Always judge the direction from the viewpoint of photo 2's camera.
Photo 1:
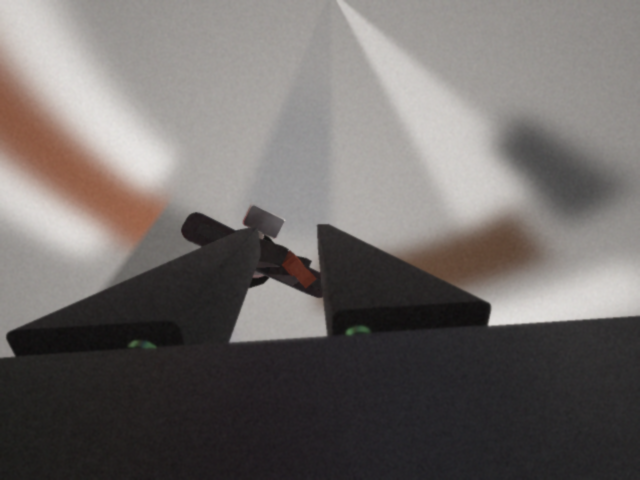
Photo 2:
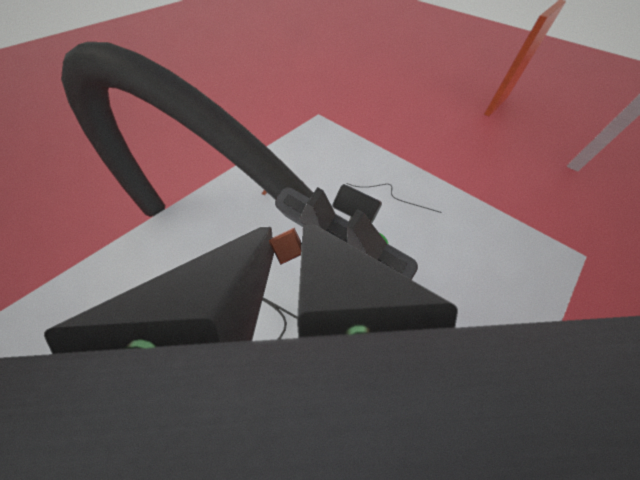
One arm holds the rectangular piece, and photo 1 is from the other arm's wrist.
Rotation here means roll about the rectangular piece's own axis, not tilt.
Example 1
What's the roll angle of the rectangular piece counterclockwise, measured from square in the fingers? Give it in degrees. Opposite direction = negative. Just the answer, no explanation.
+22
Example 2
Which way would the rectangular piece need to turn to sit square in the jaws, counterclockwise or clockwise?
Clockwise
